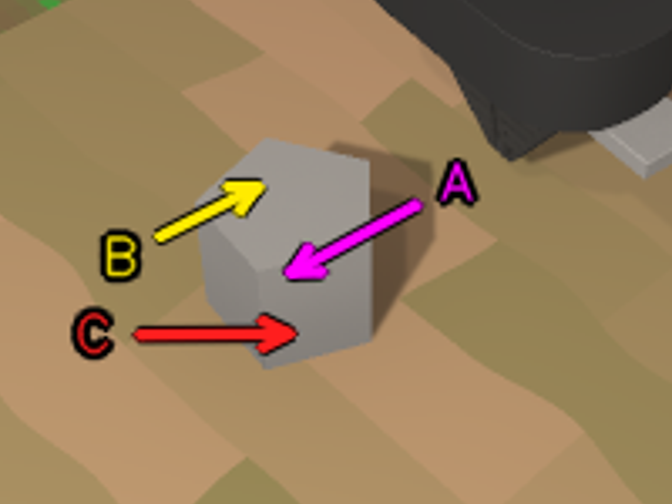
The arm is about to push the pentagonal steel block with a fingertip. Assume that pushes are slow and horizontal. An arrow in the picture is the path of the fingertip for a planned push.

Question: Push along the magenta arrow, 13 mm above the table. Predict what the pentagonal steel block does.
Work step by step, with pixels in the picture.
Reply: The push goes from (416, 205) to (291, 273).
In the picture, it goes mostly left.
The center of mass is at (294, 253). Projected to the push's height, it's at (295, 269).
The push's line passes through the center of mass.
Pushing left, through the center of mass, slides it with almost no turn.
Answer: It slides along with almost no turn.
